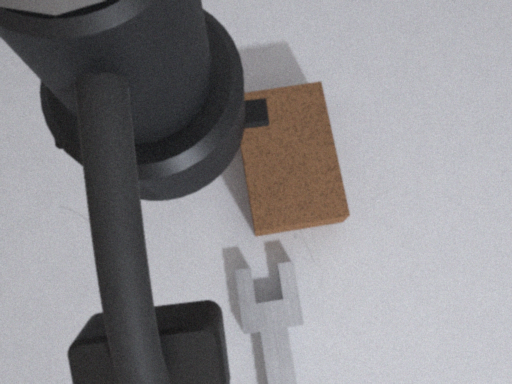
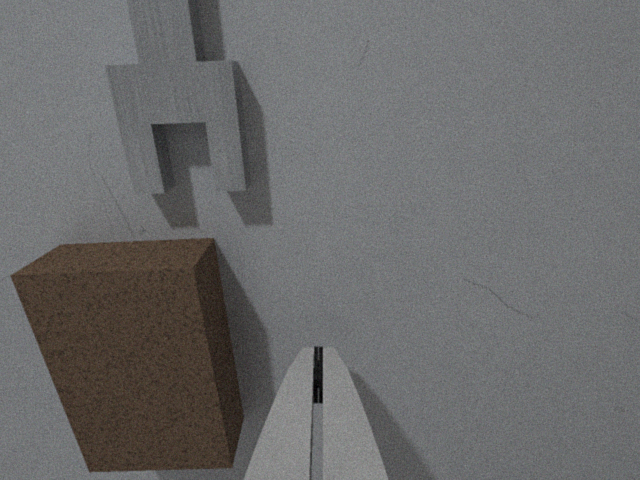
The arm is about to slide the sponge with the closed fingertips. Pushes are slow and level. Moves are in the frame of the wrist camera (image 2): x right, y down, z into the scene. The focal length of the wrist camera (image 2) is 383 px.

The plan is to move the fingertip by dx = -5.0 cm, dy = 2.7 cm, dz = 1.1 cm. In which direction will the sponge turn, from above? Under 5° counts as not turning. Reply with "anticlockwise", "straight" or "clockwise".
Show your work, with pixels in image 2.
The push goes from (318, 357) to (202, 412).
In image 2, it goes mostly left.
The center of mass is at (149, 359).
The push's line passes below the center of mass.
Pushing left, below the center of mass, turns it clockwise.
Answer: clockwise

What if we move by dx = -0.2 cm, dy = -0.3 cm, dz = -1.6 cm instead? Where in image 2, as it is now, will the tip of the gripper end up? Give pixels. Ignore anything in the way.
(314, 363)

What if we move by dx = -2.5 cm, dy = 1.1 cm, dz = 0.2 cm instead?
(255, 384)

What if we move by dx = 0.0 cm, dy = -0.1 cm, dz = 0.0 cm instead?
(318, 354)

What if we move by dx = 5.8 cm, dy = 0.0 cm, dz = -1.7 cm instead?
(483, 372)
